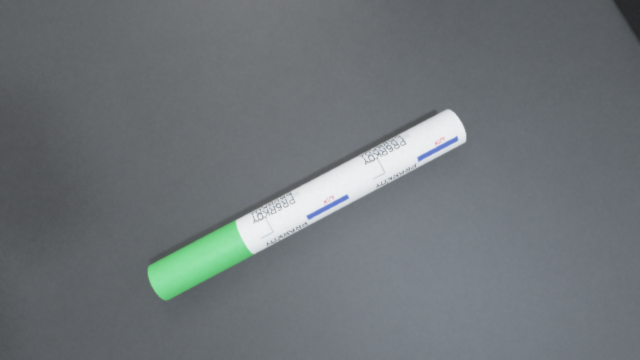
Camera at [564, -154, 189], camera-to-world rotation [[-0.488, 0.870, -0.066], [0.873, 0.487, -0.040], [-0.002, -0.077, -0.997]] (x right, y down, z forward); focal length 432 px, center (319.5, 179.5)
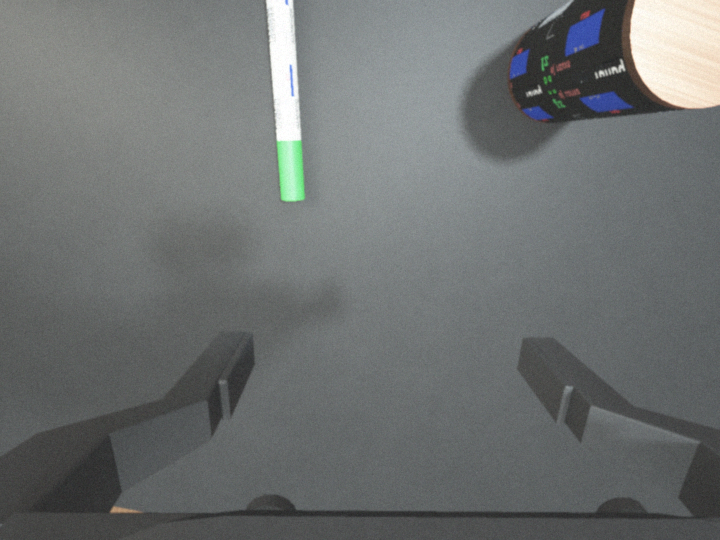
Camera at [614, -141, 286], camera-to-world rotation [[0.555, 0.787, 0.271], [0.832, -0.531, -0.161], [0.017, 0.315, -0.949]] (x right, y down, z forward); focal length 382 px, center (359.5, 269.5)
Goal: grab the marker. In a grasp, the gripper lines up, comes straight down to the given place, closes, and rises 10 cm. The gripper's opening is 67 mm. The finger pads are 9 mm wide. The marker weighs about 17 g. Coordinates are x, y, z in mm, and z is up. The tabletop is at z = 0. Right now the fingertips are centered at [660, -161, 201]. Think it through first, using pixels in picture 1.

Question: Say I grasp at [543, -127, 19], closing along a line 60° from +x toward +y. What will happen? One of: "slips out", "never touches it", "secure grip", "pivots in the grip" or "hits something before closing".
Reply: Open fingertips: [362, 127] and [450, 275]
Their height above the table: 19 mm
Way in: clear.
Between the pads: nothing. They close 3 mm short of it.
Answer: never touches it
